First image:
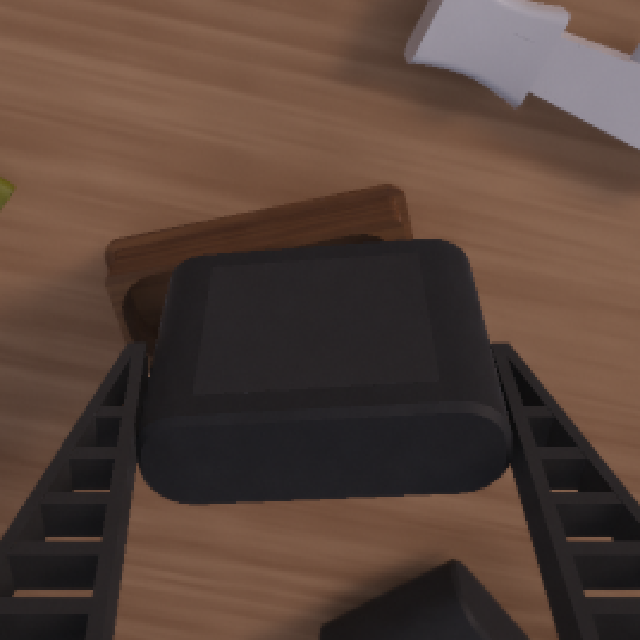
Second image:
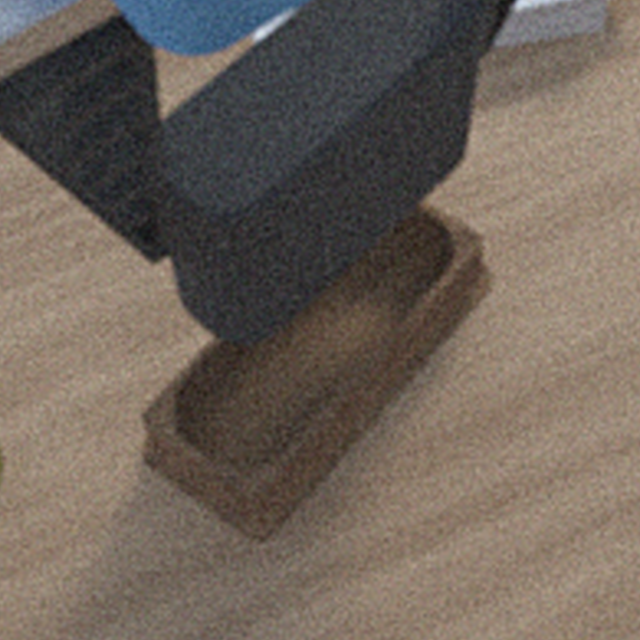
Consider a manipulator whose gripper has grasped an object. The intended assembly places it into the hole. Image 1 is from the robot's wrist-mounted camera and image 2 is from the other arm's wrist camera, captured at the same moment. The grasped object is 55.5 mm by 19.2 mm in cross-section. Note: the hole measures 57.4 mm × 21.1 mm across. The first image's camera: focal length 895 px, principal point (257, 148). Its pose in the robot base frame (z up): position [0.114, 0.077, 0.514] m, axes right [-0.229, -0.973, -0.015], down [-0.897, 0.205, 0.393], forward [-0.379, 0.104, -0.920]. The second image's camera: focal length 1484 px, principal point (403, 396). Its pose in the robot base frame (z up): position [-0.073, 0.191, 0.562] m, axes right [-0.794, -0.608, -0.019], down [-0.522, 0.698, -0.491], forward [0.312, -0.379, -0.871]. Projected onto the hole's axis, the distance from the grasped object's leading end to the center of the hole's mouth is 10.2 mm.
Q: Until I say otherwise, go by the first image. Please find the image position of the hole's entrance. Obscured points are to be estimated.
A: (263, 299)
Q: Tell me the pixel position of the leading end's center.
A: (318, 284)
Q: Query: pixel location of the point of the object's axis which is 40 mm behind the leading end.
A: (320, 457)
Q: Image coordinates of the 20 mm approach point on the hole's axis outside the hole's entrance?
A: (262, 360)
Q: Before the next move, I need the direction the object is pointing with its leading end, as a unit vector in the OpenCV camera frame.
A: [0.05, -0.51, 0.86]
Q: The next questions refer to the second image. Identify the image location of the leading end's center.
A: (326, 215)
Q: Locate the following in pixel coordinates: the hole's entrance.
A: (317, 325)
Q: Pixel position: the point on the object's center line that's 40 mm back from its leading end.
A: (321, 68)
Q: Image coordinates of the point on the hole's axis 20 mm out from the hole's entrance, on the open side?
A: (308, 253)
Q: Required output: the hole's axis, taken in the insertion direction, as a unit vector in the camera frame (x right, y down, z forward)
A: [0.02, 0.49, 0.87]
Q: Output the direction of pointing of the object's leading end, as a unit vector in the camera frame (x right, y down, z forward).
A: [-0.03, 0.38, 0.92]
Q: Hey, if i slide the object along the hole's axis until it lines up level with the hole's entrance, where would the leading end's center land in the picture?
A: (330, 252)
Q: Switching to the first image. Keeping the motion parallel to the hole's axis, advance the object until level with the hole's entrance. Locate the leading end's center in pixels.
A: (316, 256)
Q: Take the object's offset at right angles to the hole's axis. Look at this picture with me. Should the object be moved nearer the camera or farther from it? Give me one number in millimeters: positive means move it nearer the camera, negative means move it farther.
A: -9.6 mm
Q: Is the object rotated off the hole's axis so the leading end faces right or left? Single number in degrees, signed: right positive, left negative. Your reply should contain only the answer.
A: 2
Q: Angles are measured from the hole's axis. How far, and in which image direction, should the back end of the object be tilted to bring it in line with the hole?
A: 2° to the right
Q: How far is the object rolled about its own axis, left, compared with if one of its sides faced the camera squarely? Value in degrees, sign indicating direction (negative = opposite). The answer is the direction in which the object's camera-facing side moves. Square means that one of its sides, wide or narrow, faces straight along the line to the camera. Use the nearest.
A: 5
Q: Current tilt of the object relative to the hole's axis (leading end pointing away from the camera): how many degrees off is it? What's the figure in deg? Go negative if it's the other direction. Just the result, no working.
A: -7
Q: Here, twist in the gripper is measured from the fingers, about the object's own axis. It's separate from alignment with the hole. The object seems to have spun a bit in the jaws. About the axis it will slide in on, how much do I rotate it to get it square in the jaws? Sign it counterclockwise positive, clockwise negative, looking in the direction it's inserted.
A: -7°
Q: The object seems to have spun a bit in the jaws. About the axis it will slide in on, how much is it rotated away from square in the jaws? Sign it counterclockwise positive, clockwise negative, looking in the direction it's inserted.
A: 7°
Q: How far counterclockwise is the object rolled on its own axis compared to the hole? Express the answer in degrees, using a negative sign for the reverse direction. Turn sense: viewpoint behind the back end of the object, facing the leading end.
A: -6
